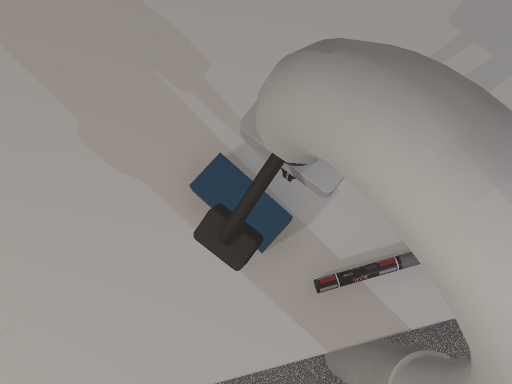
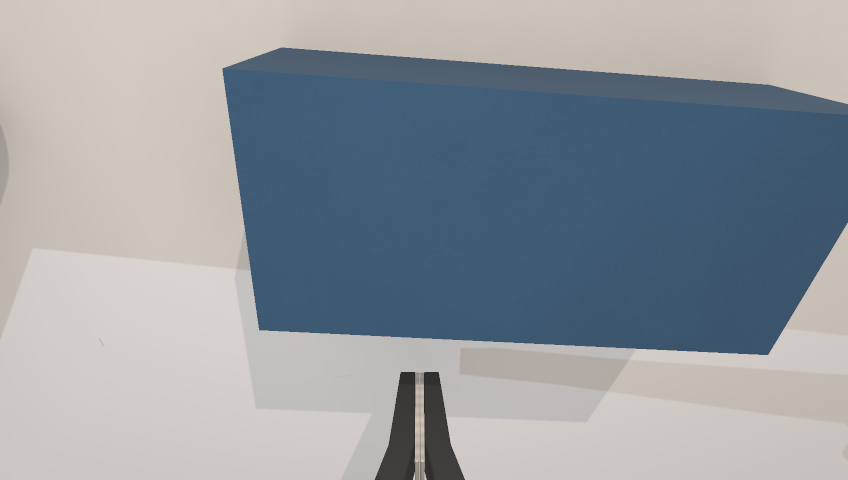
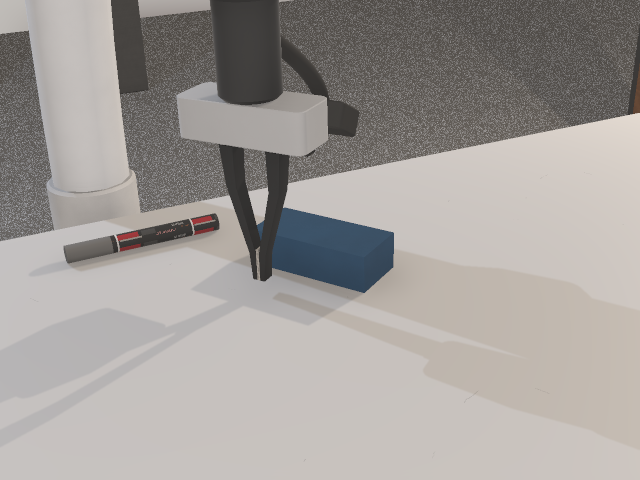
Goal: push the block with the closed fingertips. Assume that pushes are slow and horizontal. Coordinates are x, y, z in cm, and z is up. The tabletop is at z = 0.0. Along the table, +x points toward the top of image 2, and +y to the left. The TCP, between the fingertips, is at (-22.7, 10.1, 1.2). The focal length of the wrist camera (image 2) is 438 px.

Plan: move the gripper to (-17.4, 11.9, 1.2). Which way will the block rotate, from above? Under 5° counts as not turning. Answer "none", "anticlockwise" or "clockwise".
clockwise

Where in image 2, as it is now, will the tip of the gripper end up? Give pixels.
(342, 225)

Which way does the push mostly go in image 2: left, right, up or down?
up

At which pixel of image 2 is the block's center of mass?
(525, 202)

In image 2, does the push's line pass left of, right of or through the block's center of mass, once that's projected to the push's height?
Left of it

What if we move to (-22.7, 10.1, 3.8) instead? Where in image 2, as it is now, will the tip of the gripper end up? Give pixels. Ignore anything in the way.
(419, 469)

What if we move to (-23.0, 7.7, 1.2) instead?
(502, 394)
